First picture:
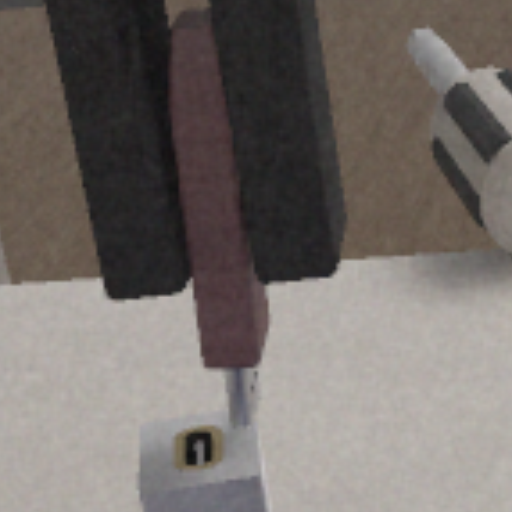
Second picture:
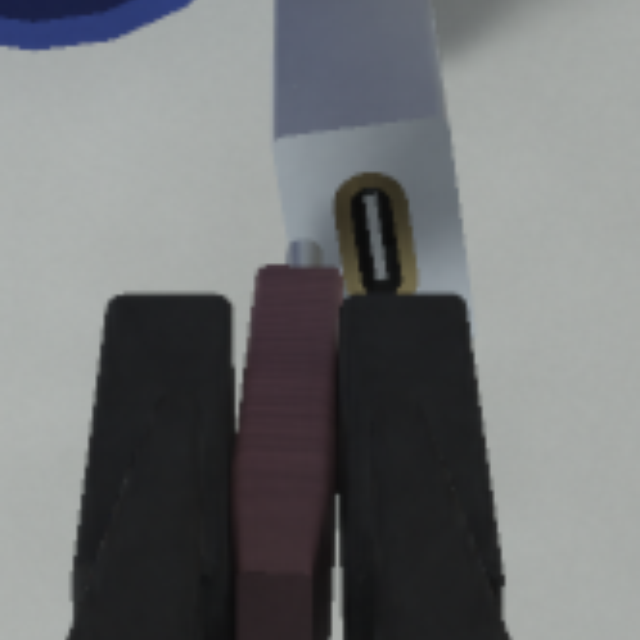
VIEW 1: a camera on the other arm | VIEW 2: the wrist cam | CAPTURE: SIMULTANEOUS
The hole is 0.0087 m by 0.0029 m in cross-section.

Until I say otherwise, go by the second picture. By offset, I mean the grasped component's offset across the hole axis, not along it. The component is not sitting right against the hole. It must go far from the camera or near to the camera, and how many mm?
Near to the camera, by 2.3 mm.

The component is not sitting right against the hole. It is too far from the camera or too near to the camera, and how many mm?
Too far from the camera, by 2.3 mm.

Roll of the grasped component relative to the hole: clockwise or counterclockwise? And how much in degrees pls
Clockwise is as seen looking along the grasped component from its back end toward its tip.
8 deg clockwise

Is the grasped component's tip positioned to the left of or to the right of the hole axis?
Left

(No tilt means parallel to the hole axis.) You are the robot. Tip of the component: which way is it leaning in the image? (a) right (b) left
a
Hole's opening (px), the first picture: (198, 448)
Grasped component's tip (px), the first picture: (245, 412)
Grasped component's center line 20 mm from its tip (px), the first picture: (222, 222)
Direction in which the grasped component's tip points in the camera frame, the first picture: [0.07, 0.90, 0.44]
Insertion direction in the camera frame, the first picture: [0.12, 0.89, 0.44]
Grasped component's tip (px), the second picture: (304, 290)
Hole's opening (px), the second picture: (376, 242)
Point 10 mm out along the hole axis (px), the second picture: (381, 313)
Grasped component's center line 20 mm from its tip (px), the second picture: (290, 445)
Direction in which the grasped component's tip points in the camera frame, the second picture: [0.05, -0.46, 0.89]
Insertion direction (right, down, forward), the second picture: [0.00, -0.45, 0.89]
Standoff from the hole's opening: 2.2 mm
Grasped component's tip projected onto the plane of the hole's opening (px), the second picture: (304, 274)
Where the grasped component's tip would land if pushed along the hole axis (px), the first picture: (249, 432)
